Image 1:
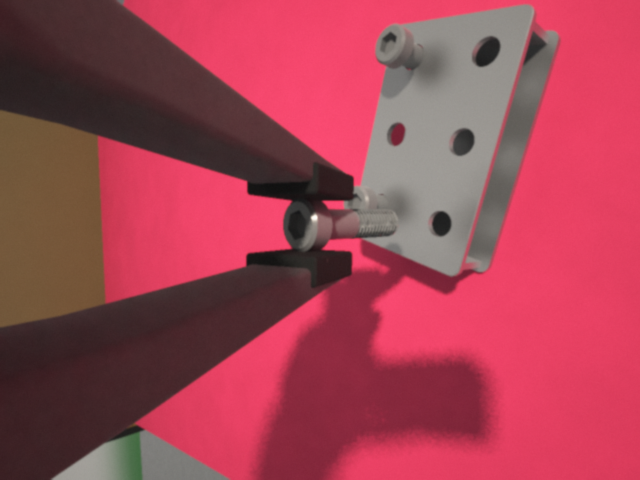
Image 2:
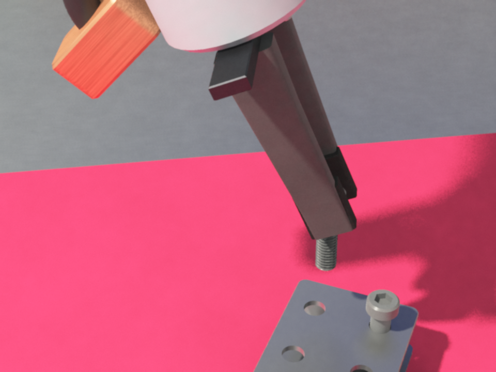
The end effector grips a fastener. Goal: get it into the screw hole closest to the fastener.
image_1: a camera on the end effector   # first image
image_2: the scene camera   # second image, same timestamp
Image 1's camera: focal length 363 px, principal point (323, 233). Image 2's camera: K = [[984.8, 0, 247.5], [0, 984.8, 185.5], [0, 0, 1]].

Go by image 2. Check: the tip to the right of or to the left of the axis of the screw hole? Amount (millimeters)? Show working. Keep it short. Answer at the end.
Tip at (325, 264), screw hole at (314, 308)
Gap along the axis ≈ 28.2 mm
Pushed straight in, it lands at (322, 308)
Its miss has a component of 7.5 px to the right
Scale that way ≈ 2.06 px/mm
Offset = 7.5 / 2.06 = 3.6 mm
Final answer: Right, 3.6 mm
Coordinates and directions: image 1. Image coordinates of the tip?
(388, 222)
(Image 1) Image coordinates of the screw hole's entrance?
(439, 223)
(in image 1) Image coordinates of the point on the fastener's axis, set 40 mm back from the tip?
(303, 225)
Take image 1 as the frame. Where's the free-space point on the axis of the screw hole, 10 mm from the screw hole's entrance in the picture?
(425, 223)
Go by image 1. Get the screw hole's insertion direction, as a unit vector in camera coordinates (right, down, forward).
[0.76, 0.00, 0.66]
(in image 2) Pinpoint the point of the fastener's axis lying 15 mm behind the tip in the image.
(326, 239)
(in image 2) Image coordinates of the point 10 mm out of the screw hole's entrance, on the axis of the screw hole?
(315, 293)
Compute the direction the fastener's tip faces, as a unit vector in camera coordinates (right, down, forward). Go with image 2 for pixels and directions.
[0.01, 0.83, 0.56]
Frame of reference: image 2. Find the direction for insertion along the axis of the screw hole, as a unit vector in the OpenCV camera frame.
[-0.02, 0.80, 0.59]
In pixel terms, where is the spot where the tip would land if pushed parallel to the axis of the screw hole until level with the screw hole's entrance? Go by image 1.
(431, 224)
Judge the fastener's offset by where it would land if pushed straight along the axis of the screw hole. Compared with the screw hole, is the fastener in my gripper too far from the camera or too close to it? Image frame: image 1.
It's too far from the camera.
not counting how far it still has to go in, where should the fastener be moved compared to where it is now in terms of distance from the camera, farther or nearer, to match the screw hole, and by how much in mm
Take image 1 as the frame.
nearer, 3.7 mm
